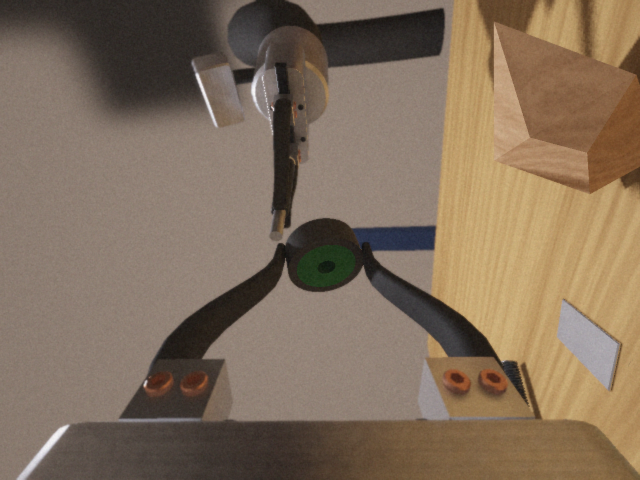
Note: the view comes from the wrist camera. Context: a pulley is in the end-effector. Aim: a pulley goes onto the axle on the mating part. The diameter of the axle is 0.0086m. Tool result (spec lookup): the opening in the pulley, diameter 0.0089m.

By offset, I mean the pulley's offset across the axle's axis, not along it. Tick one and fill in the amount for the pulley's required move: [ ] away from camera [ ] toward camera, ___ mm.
Away from camera, 24.3 mm

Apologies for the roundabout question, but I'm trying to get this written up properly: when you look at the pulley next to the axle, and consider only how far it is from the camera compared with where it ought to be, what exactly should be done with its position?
Move it farther from the camera

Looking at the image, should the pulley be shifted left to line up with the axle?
Yes

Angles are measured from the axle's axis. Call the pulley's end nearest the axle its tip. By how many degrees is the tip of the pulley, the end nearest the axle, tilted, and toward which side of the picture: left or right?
11° to the left

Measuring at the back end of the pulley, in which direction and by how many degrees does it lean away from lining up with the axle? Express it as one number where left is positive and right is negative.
-11°

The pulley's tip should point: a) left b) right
b
